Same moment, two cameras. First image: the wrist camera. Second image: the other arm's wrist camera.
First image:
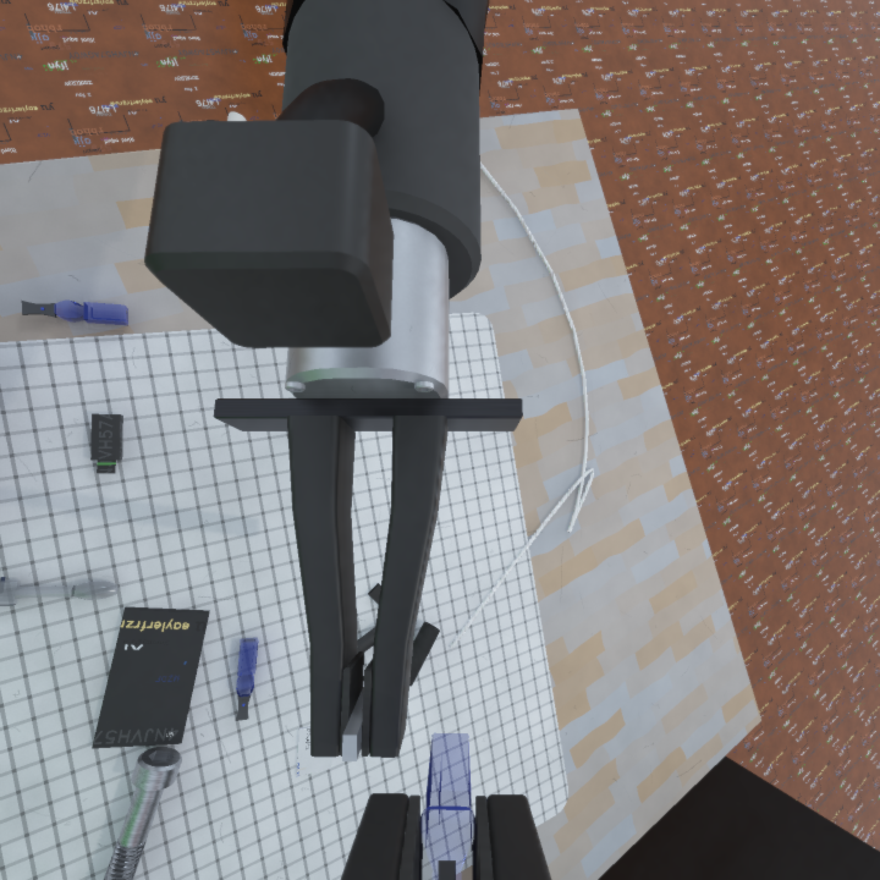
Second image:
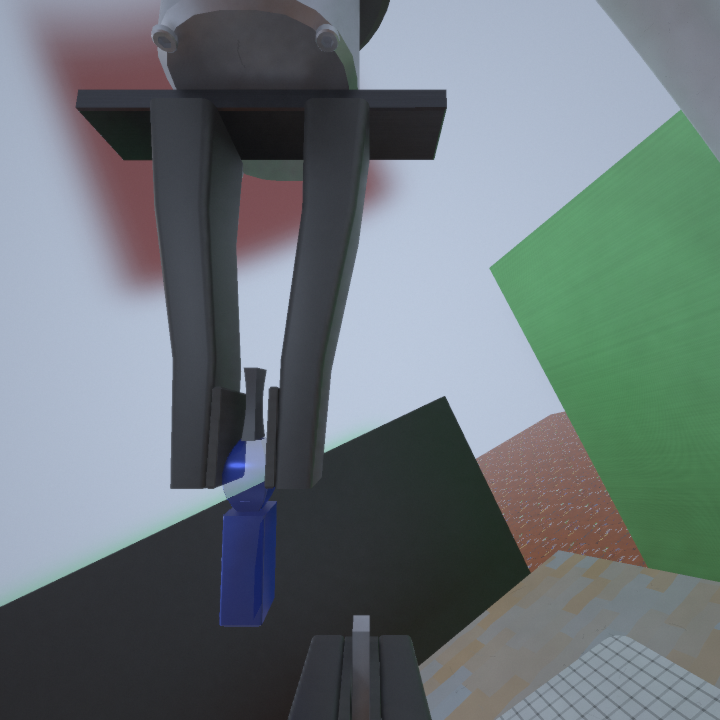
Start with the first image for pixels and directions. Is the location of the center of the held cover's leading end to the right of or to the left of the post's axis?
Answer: right
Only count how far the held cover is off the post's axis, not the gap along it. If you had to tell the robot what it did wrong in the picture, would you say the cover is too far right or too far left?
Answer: I'd say it's too far right.
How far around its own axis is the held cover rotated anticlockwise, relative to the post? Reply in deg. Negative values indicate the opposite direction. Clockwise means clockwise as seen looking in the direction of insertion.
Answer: 0
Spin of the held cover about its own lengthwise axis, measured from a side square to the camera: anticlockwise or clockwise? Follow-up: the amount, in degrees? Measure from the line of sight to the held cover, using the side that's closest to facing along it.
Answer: 2° anticlockwise
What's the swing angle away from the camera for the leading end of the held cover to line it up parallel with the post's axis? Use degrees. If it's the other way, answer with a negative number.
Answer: -3
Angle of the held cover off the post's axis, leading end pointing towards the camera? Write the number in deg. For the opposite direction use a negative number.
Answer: -3
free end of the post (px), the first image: (349, 748)
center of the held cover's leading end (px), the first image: (450, 758)
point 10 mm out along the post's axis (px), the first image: (339, 775)
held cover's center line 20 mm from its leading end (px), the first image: (448, 817)
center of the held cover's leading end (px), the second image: (248, 611)
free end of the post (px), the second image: (361, 623)
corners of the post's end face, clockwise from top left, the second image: (353, 615), (369, 615), (369, 631), (352, 631)
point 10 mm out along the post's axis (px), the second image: (361, 572)
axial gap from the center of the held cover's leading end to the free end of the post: 1.9 mm
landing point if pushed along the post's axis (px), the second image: (248, 620)
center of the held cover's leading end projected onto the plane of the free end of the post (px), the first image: (450, 753)
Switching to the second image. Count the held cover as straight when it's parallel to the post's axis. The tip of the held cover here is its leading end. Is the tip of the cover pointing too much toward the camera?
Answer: No
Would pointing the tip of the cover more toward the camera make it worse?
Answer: No
